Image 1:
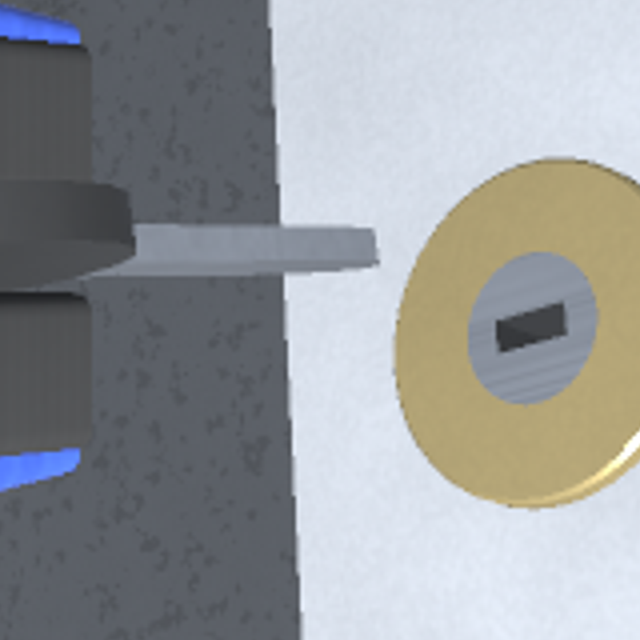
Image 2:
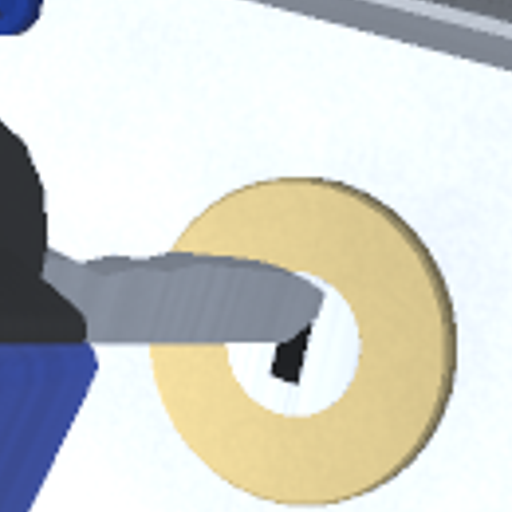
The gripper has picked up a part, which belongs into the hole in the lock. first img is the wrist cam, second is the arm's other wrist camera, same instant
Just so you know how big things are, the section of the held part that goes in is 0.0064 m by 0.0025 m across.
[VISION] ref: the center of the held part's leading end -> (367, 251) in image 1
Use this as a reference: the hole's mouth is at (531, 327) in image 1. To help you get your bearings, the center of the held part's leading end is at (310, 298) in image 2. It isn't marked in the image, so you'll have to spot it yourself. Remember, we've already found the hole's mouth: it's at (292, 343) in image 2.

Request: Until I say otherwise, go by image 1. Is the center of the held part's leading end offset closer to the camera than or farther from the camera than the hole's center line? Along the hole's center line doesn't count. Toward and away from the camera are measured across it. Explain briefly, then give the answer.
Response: Image 1: leading end at (367, 251), hole at (531, 327)
Image 2: leading end at (310, 298), hole at (292, 343)
Let g be the gap along the axis, d the offset away from image 1's camera, and s the offset downward in image 1
s ≈ -1.2 mm
In image 1 it looks 13.9 mm out along the axis: 0.6 g + 0.8 d = 13.9
In image 2 it looks -2.2 mm out along the axis: 0.43 g - 0.79 d + 0.44 s = -2.2
Solving: g = 11.8 mm, d = 8.5 mm
Answer: Farther
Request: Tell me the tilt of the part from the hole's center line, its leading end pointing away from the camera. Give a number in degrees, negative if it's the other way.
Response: 6
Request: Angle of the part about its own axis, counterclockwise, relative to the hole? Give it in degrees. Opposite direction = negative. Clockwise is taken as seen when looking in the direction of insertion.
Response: -5
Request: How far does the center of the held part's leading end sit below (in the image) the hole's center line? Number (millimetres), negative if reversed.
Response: -1.2
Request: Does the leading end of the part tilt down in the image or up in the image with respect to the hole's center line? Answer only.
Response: Up
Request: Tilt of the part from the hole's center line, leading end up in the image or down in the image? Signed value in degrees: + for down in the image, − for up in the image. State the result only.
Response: -12
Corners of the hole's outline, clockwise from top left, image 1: (495, 321), (564, 301), (567, 334), (498, 354)
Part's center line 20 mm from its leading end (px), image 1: (195, 251)
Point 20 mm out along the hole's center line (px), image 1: (374, 270)
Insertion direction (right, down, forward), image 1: [0.64, 0.23, 0.73]
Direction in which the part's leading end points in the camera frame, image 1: [0.63, 0.00, 0.78]
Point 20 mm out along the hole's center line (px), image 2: (184, 370)
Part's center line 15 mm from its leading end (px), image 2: (186, 296)
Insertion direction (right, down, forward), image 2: [0.44, -0.10, 0.89]
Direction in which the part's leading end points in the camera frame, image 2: [0.63, 0.00, 0.78]
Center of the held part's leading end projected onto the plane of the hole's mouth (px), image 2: (368, 286)
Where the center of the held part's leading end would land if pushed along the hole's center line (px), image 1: (457, 284)
